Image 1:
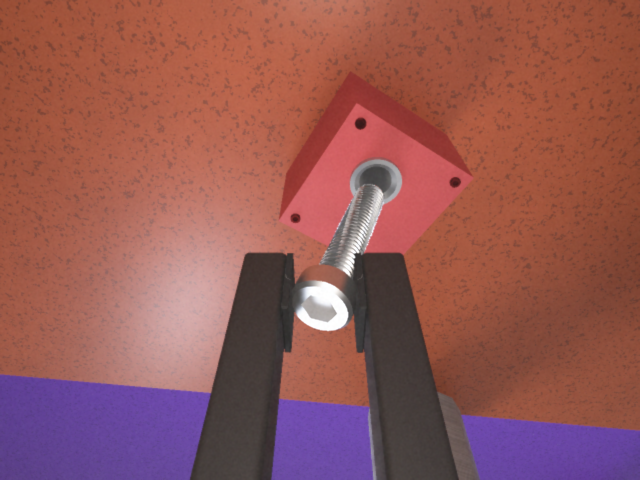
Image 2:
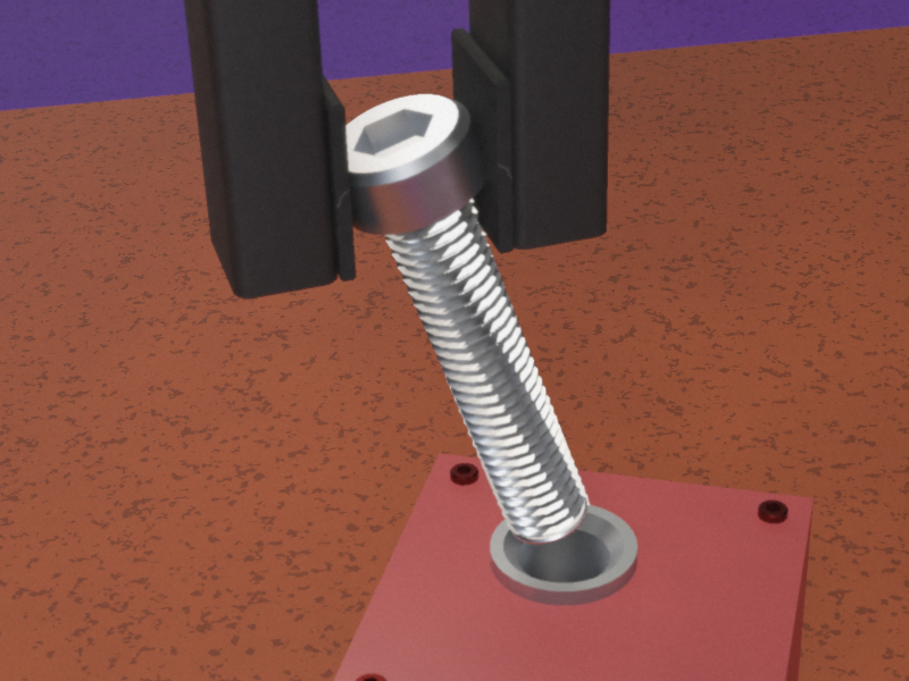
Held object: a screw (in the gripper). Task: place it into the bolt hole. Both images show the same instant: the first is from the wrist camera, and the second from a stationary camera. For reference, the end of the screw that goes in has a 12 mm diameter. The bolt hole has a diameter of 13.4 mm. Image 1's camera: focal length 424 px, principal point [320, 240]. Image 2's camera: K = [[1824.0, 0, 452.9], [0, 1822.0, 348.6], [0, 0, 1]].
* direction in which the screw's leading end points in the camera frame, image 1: [0.31, -0.56, 0.77]
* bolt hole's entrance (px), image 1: [375, 183]
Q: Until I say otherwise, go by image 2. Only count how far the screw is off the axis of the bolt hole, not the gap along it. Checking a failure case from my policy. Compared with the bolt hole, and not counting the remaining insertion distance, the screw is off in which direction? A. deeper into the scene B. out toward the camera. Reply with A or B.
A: B
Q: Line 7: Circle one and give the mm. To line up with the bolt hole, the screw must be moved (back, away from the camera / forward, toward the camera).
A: Back, away from the camera, 2.9 mm
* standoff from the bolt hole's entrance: 7.3 mm
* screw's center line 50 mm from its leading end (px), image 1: [334, 274]
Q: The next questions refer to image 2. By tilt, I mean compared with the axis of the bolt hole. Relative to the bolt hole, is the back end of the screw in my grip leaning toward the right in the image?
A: No
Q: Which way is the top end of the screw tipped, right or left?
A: It's tipped left.
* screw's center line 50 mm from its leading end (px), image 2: [434, 234]
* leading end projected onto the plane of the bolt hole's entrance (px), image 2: [549, 557]
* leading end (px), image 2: [549, 516]
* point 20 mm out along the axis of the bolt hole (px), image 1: [381, 208]
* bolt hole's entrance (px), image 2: [563, 545]
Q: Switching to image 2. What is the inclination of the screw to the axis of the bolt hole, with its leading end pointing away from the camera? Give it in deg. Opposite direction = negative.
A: 7
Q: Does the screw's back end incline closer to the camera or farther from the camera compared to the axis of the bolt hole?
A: closer
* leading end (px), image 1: [370, 196]
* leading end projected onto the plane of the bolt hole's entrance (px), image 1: [368, 187]
